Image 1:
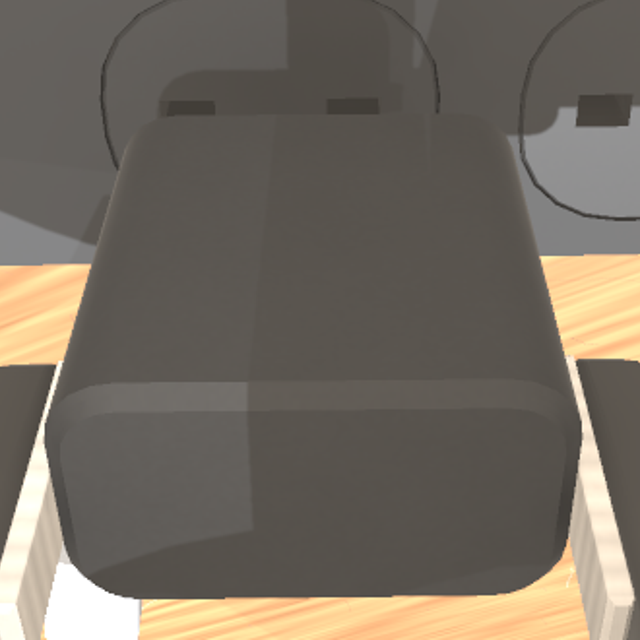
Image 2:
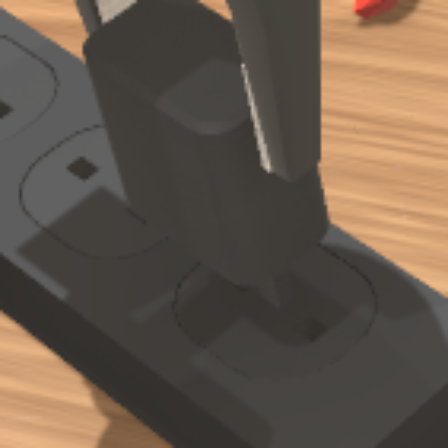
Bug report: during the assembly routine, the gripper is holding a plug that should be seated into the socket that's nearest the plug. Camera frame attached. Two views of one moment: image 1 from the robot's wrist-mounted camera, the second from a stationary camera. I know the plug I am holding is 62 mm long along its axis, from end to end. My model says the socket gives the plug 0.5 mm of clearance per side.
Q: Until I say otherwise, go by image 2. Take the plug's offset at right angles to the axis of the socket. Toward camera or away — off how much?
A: 4.8 mm away from the camera.
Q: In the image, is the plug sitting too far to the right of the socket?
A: No
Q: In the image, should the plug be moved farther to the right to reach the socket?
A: Yes
